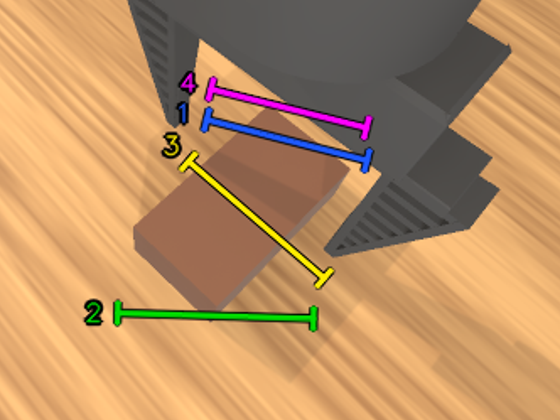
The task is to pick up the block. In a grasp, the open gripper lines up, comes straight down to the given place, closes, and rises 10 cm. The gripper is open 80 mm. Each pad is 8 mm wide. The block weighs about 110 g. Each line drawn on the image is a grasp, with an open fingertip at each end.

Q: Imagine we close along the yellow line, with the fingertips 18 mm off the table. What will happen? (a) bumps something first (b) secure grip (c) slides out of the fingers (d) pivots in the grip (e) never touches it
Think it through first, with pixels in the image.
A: Open fingertips: (188, 161) and (324, 278)
Way in: clear.
The fingers overlap it by 9 mm from their tips.
Width at the pads: 48 mm
Once gripped, the pads press on it head-on.
Weight: about 110 g
Center of mass: (240, 209), 1 mm horizontally from the middle of where it's gripped
The pads can hold that.
Answer: b
